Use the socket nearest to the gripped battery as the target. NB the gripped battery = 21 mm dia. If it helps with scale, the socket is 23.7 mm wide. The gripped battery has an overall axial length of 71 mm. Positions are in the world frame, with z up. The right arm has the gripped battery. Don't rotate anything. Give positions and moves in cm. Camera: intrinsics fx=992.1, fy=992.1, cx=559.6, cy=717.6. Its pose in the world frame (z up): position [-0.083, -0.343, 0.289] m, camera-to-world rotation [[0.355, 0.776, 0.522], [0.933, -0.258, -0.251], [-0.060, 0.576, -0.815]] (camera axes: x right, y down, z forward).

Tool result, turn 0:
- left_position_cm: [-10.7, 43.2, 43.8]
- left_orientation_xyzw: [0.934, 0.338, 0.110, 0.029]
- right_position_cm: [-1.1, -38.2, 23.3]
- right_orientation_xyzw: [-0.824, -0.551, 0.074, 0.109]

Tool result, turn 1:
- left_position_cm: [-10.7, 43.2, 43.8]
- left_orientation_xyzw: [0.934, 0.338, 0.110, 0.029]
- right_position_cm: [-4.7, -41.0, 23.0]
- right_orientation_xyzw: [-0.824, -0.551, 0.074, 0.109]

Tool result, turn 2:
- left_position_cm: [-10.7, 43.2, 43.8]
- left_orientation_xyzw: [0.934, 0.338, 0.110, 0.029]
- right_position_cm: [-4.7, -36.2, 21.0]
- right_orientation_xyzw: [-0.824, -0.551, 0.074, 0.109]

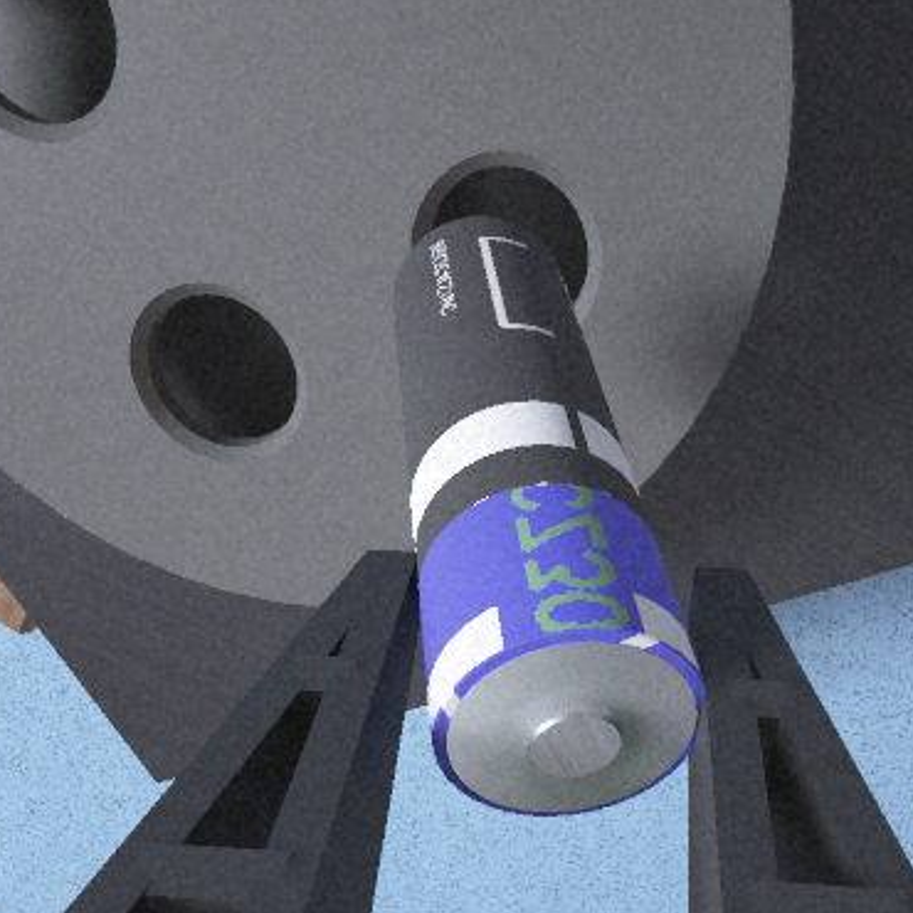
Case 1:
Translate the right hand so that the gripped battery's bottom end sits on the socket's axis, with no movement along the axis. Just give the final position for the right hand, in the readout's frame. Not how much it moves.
[-4.7, -36.2, 21.0]
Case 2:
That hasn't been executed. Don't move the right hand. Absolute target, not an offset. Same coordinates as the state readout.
[-4.7, -36.2, 21.0]
